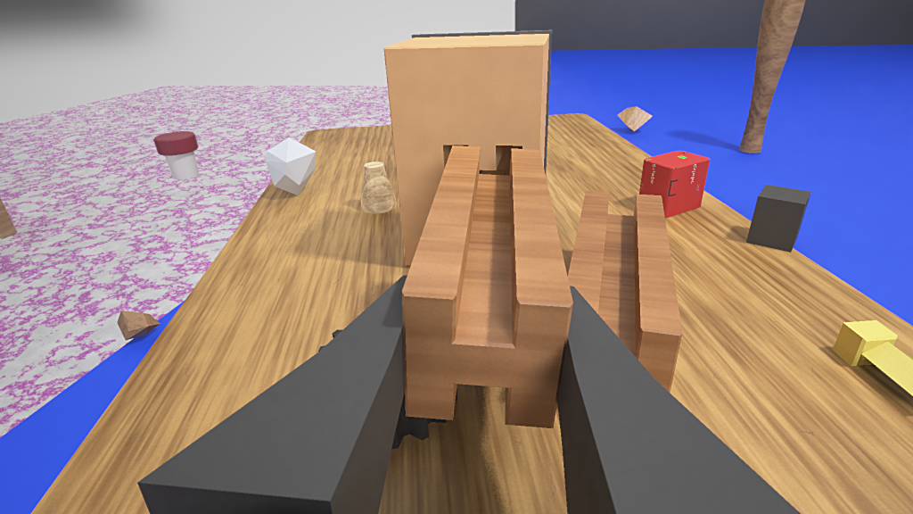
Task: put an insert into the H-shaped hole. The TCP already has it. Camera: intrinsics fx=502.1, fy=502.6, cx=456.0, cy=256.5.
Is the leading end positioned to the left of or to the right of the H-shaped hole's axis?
right
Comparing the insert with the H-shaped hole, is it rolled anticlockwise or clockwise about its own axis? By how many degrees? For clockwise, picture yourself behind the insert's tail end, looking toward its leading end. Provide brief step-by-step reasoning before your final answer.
Across its leading end, its midline runs from (453, 186) to (533, 190)
Matched to the H-shaped hole, that would run from (453, 188) to (534, 188)
So it's rolled about 4° clockwise
Answer: clockwise, 4°
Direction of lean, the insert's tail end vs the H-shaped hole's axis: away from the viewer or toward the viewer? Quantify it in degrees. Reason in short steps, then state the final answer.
Leading end at (493, 188)
50 mm back along its center line: (490, 232)
If it were straight, that would be at (477, 232)
The difference has a component of 4.5 px toward the viewer
At about 2.28 px/mm, that's 4.5 / 2.28 = 2.0 mm
Its tail end leans asin(2.0 / 50) = 2° that way, so its leading end points away from the viewer
Answer: toward, 2°
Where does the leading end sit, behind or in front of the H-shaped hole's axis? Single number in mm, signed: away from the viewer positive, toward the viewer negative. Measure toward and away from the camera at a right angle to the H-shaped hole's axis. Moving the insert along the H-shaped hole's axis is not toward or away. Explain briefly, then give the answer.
Leading end at (493, 188), H-shaped hole at (482, 183)
Gap along the axis ≈ 20.5 mm
Pushed straight in, it lands at (498, 174)
Its miss has a component of 14.0 px toward the viewer
Scale that way ≈ 1.83 px/mm
Offset = 14.0 / 1.83 = 7.7 mm
Answer: -7.7
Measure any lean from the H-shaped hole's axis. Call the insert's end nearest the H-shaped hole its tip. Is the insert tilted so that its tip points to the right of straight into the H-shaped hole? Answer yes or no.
no
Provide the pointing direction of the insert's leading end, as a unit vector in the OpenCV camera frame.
[0.09, -0.46, 0.88]
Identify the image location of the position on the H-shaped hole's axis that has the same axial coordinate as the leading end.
(476, 197)
